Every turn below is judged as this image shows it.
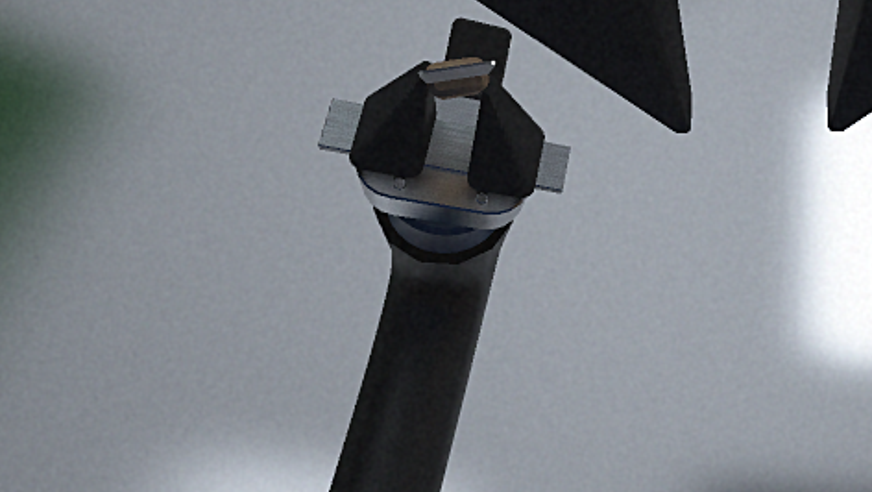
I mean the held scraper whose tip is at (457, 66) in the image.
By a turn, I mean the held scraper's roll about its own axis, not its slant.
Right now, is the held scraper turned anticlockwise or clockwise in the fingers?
Anticlockwise
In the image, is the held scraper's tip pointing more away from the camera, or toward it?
Toward
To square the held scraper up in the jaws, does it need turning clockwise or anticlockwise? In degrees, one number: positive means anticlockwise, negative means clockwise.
-23
